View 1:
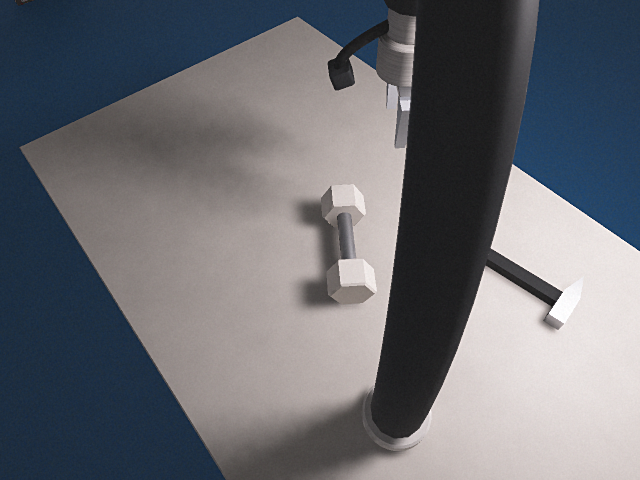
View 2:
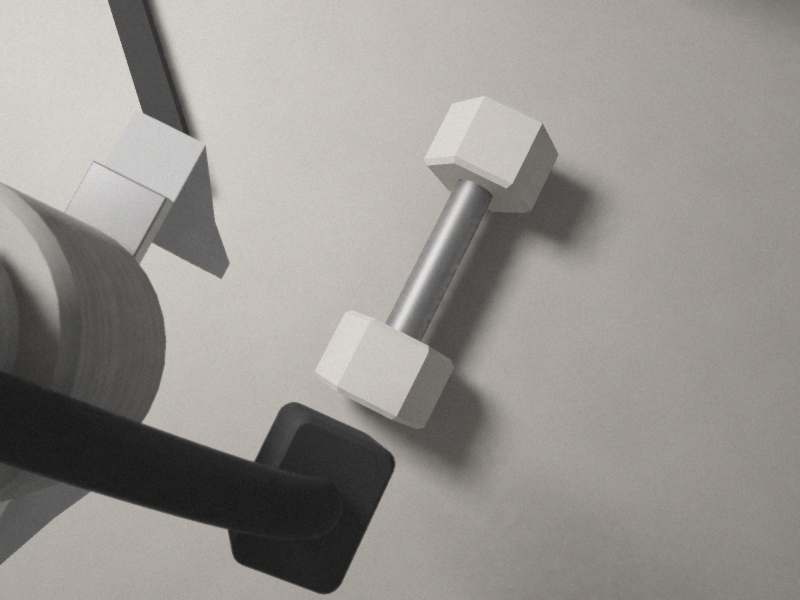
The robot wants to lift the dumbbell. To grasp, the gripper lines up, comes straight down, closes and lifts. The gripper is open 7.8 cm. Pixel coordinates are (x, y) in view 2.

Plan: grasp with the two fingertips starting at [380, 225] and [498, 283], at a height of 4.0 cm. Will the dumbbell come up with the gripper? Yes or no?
No
